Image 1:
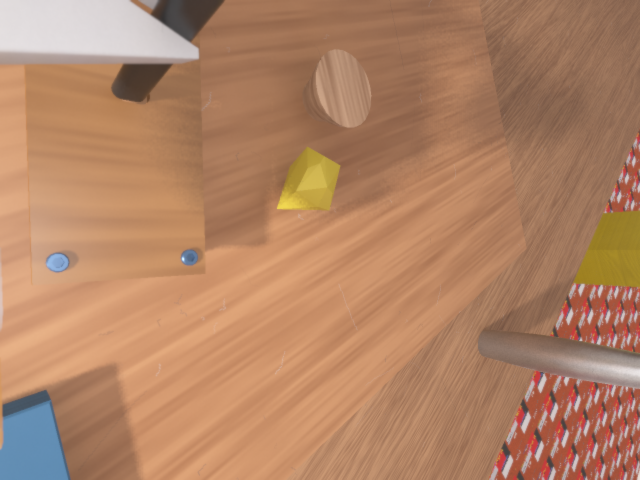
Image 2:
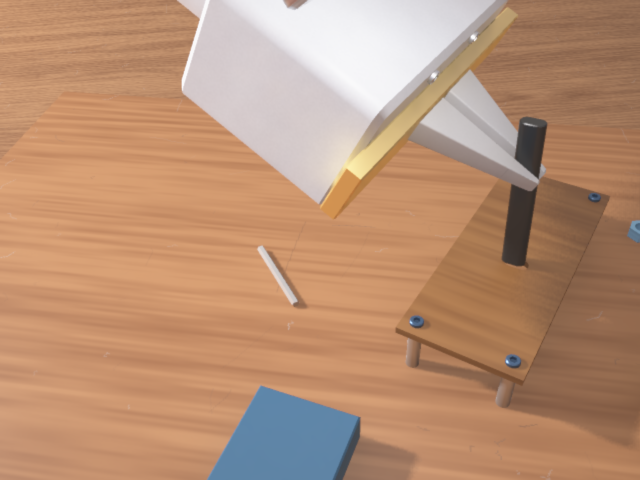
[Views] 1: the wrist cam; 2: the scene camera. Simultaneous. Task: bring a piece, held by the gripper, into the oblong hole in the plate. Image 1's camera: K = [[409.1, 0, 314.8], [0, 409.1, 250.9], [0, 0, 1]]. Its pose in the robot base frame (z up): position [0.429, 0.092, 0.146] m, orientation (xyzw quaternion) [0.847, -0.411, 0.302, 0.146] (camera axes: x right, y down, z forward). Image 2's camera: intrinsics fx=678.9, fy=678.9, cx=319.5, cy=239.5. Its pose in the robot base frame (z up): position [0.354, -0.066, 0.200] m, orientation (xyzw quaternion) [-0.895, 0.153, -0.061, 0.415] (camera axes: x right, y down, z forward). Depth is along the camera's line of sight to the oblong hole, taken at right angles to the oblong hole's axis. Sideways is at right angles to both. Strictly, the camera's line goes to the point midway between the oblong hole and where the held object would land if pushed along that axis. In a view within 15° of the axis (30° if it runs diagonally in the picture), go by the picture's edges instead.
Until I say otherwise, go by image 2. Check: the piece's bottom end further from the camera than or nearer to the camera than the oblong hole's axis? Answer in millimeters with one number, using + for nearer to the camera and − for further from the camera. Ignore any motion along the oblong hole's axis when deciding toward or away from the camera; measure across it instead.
-0.2
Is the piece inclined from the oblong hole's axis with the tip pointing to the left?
no
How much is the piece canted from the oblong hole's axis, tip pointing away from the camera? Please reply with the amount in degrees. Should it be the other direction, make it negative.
-1
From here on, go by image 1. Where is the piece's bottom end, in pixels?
(128, 91)
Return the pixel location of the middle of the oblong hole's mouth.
(132, 92)
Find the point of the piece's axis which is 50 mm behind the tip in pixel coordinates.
(187, 5)
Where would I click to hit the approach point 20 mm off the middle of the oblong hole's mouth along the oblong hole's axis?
(155, 68)
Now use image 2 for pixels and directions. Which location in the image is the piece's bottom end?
(513, 261)
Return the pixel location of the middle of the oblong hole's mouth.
(516, 262)
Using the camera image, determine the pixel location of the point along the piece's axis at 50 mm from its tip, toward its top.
(529, 149)
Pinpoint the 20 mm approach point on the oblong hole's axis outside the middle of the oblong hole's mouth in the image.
(525, 222)
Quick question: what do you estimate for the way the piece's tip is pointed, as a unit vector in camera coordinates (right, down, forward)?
[0.07, 0.78, 0.62]
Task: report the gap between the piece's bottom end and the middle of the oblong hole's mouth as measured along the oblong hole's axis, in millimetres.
0.4 mm
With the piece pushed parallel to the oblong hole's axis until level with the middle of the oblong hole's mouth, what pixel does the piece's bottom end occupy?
(513, 262)
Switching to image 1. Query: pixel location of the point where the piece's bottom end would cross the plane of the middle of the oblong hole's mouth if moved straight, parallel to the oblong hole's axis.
(128, 92)
